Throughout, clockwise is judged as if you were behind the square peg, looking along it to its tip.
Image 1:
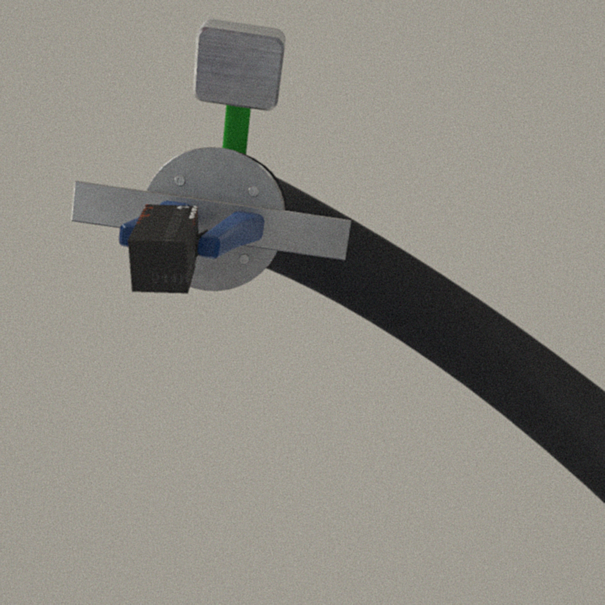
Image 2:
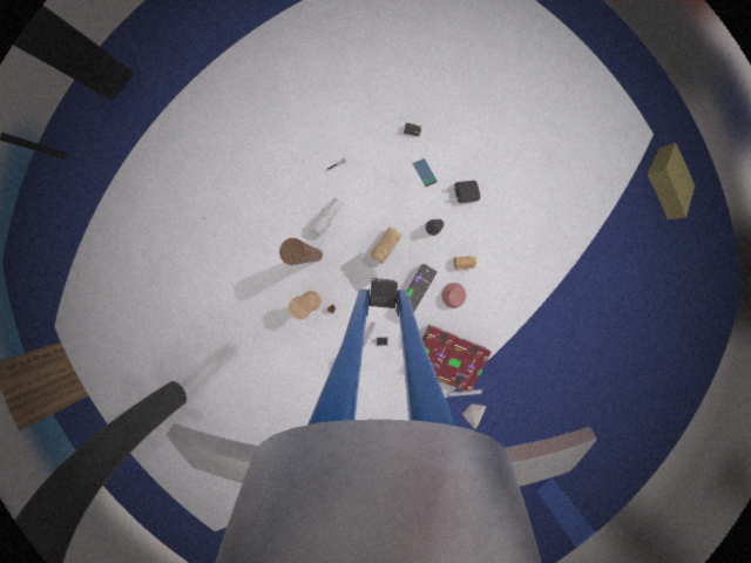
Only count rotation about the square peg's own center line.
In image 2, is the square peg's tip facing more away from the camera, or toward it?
Away
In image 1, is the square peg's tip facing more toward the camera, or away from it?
Toward
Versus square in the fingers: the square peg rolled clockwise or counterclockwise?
Clockwise
